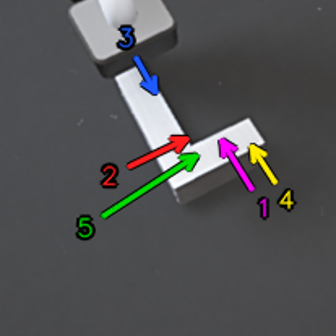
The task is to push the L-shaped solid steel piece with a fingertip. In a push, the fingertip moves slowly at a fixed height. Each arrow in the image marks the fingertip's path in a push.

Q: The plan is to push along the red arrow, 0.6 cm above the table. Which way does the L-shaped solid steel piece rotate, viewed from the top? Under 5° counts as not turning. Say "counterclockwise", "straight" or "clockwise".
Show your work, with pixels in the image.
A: The push goes from [129, 166] to [186, 139].
In the image, it goes mostly right.
The center of mass is at [179, 136]. Projected to the push's height, it's at [180, 141].
The push's line passes through the center of mass.
Pushing right, through the center of mass, slides it with almost no turn.
Answer: straight
